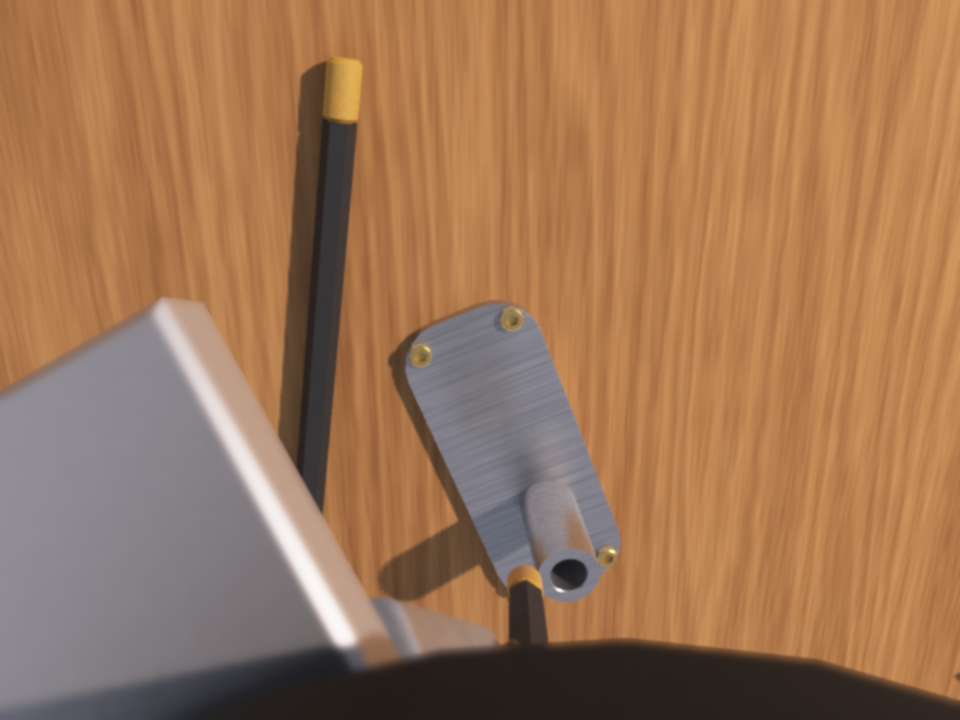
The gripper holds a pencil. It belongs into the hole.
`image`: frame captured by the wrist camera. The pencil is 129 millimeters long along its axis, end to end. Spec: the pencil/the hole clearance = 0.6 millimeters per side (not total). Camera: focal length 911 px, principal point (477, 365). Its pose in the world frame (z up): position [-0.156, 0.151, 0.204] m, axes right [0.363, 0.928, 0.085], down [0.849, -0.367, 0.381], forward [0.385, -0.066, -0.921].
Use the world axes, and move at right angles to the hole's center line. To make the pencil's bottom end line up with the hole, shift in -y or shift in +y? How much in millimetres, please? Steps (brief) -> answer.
Move right ≈ 9.9 mm, along [0.13, 0.99, 0.00]
Move away from the camera ≈ 7.9 mm, along [0.99, -0.13, 0.00]
y: 9.9 × 0.99 + 7.9 × -0.13 = 8.8 mm
=> 8.8 mm +y
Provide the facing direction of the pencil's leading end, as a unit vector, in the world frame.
[0.38, -0.02, -0.93]
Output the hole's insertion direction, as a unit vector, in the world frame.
[0.00, 0.00, -1.00]
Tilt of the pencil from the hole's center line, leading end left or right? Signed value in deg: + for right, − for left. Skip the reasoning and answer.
1
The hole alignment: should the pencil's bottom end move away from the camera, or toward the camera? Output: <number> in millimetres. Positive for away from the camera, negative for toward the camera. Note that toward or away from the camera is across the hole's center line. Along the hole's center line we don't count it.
7.9
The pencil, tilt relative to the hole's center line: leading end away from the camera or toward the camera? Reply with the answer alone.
Away
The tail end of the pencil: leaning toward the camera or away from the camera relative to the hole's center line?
Toward
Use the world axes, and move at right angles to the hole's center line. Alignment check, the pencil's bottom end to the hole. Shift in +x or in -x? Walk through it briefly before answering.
Move right ≈ 9.9 mm, along [0.13, 0.99, 0.00]
Move away from the camera ≈ 7.9 mm, along [0.99, -0.13, 0.00]
x: 9.9 × 0.13 + 7.9 × 0.99 = 9.1 mm
=> +x
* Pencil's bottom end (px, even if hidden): (524, 580)
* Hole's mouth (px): (568, 575)
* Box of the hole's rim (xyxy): [550, 559, 587, 591]
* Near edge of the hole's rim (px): (565, 560)
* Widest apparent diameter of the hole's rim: 38 px
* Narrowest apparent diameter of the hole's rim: 31 px
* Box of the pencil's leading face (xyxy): [511, 568, 536, 593]
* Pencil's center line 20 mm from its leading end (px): (525, 608)
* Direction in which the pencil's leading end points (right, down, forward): [0.04, -0.03, 1.00]
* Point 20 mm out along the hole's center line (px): (586, 633)
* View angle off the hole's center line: 37°
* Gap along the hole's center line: 8.5 mm
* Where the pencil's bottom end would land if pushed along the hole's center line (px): (519, 558)
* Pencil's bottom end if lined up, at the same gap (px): (575, 598)
